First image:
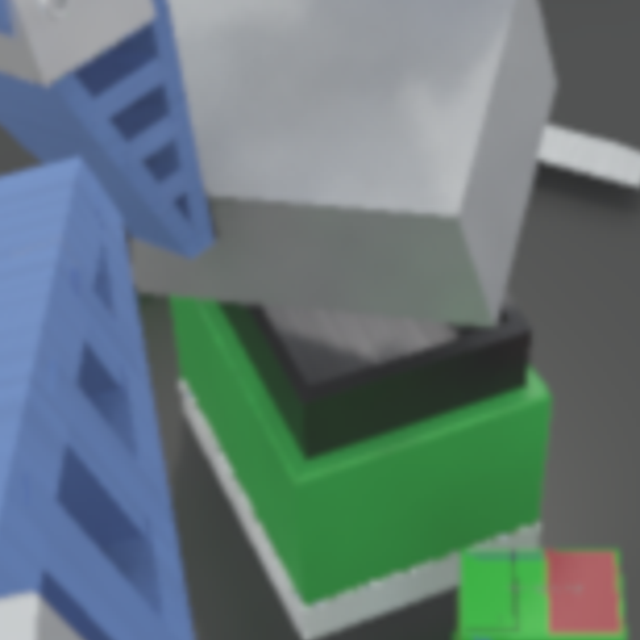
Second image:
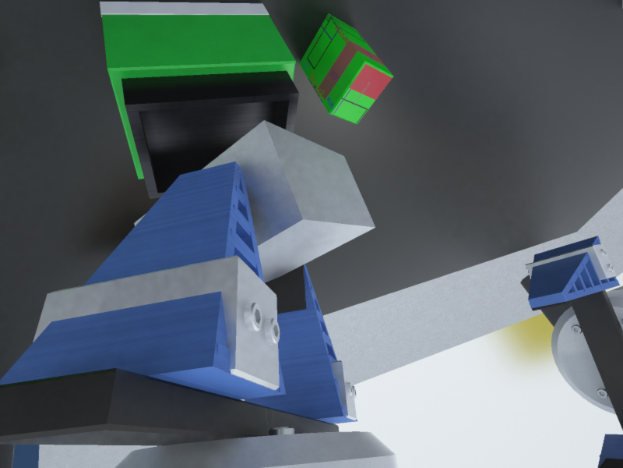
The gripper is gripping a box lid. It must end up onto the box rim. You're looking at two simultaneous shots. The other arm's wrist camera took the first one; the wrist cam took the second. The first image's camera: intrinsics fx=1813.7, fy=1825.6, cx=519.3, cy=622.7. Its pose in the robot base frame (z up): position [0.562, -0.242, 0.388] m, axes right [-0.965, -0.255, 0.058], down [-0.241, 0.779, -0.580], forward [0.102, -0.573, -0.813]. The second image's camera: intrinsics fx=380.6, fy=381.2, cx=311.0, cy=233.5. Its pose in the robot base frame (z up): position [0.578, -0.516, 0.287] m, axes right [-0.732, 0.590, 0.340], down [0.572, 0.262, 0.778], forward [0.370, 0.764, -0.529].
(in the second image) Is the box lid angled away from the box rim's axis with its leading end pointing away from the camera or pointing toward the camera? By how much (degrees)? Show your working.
Leading end at (243, 187)
20 mm back along its center line: (263, 244)
If it were straight, that would be at (260, 236)
The difference has a component of 11.4 px away from the camera
At about 1.87 px/mm, that's 11.4 / 1.87 = 6.1 mm
Its tail end leans asin(6.1 / 20) = 18° that way, so its leading end points toward the camera
So: 18 degrees toward
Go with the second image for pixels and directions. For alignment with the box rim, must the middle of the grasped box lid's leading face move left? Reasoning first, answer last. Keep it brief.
Leading end at (243, 187), box rim at (220, 148)
Gap along the axis ≈ 17.2 mm
Pushed straight on, it lands at (231, 151)
Its miss has a component of 9.2 px right
Scale that way ≈ 2.98 px/mm
Offset = 9.2 / 2.98 = 3.1 mm
So: yes
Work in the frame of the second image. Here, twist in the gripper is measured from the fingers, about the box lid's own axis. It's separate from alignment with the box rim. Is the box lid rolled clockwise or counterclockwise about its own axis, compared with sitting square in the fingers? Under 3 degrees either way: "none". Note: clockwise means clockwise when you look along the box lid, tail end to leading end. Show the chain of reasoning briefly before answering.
Across its leading end, its midline runs from (189, 225) to (310, 140)
Square in the fingers, that would run from (165, 220) to (323, 153)
So it's rolled about 24° counterclockwise
So: counterclockwise
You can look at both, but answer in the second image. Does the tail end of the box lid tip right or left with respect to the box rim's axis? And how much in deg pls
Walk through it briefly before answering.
Leading end at (243, 187)
20 mm back along its center line: (263, 244)
If it were straight, that would be at (260, 236)
The difference has a component of 1.1 px right
At about 3.39 px/mm, that's 1.1 / 3.39 = 0.3 mm
Its tail end leans asin(0.3 / 20) = 1° that way, so its leading end points left
So: 1 degree right
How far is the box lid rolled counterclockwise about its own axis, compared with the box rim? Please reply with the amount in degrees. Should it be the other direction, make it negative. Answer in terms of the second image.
50
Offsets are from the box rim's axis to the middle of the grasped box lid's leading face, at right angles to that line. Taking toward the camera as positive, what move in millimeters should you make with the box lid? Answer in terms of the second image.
2.4 mm
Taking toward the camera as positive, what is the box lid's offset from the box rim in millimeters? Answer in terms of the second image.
-2.4 mm
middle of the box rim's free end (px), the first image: (351, 256)
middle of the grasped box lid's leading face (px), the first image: (349, 189)
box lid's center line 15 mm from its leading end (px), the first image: (322, 124)
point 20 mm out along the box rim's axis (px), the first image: (349, 156)
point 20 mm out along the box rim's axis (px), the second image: (234, 191)
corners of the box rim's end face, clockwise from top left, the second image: (124, 105), (299, 93), (286, 179), (149, 199)
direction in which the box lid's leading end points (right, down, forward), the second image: [-0.35, -0.90, 0.25]
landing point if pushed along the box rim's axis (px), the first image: (351, 274)
